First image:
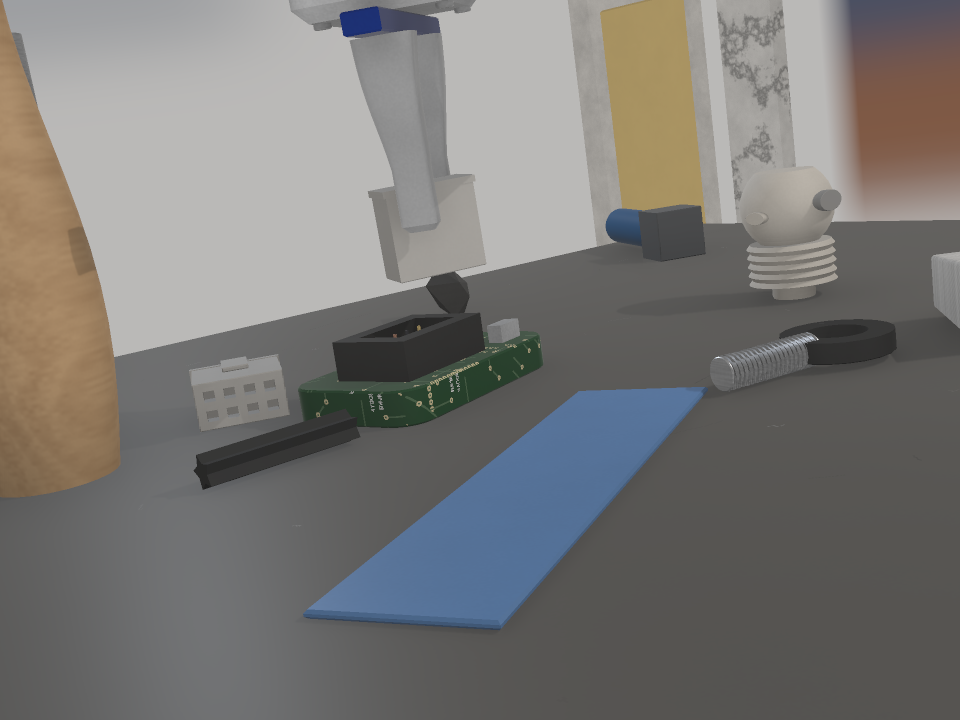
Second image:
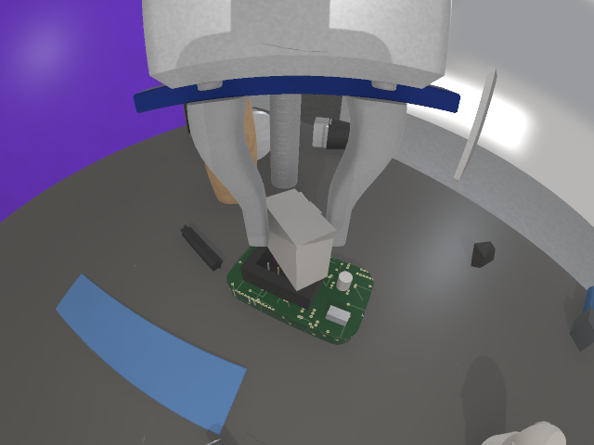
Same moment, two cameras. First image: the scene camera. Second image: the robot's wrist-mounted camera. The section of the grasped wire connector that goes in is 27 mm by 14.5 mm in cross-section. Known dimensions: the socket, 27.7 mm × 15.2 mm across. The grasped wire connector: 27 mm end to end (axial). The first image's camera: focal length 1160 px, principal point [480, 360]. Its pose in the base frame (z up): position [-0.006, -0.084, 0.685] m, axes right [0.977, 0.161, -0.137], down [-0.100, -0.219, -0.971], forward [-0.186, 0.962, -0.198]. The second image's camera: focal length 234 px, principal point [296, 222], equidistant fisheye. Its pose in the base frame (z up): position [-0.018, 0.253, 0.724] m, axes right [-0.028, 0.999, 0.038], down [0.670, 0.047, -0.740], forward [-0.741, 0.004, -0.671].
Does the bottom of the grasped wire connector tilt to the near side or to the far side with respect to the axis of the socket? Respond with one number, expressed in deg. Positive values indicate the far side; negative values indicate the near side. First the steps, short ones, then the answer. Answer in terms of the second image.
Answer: If it were straight, the grasped wire connector would be seen about 38° from end-on
It's seen about 39° from end-on
Its upper end leans 39 - 38 = 1° to the far side, so its bottom points to the near side
Answer: -1
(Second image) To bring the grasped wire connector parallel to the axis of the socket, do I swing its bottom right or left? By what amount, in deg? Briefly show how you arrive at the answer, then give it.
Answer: Bottom at [295, 261]
20 mm back along its center line: [295, 227]
If it were straight, that would be at [297, 228]
The difference has a component of 2.0 px left
At about 2.7 px/mm, that's 2.0 / 2.7 = 0.7 mm
Its upper end leans asin(0.7 / 20) = 2° that way, so its bottom points right
Answer: left, 2°
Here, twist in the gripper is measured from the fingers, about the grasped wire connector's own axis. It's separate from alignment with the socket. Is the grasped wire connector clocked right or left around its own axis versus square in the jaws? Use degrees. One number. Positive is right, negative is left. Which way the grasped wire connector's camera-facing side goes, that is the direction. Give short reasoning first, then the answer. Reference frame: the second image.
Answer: Across its bottom, its midline runs from [280, 268] to [310, 255]
Square in the fingers, that would run from [279, 261] to [312, 261]
So it's rolled about 29° right
Answer: 29
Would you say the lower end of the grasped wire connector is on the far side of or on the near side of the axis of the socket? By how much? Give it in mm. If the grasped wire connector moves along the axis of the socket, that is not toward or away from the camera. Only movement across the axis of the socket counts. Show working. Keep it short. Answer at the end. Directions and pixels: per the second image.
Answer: The second image: bottom at [295, 261], socket at [286, 263]
The first image: bottom at [436, 271], socket at [407, 327]
Let g be the gap along the axis, d the offset away from the second image's camera, and s the offset to the right in the second image
s ≈ 4.5 mm
In the second image it looks 1.0 mm out along the axis: 0.61 g + 0.79 d - 0.02 s = 1.0
In the first image it looks 15.1 mm out along the axis: 0.99 g + 0.04 d + 0.16 s = 15.1
Solving: g = 14.9 mm, d = -10.2 mm
Answer: near side, 10.2 mm
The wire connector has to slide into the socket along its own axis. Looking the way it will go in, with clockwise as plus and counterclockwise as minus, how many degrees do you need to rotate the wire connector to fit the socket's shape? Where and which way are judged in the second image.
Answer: -35°
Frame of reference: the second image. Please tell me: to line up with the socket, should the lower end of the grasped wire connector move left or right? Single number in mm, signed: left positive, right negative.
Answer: 4.5
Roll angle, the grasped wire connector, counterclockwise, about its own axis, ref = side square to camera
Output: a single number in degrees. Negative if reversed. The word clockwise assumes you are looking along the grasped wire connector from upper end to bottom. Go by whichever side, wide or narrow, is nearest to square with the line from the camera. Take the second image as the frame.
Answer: 29
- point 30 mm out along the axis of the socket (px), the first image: [392, 227]
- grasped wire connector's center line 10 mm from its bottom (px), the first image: [430, 238]
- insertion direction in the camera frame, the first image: [0.14, 0.97, 0.20]
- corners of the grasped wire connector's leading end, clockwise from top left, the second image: [267, 247], [295, 236], [327, 276], [296, 291]
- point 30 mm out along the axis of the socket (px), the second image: [286, 219]
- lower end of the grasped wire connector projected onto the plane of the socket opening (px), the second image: [294, 280]
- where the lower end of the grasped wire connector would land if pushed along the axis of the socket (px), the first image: [443, 320]
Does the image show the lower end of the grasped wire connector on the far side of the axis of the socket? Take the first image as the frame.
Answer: yes
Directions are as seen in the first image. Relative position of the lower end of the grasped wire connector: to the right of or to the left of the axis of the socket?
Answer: right
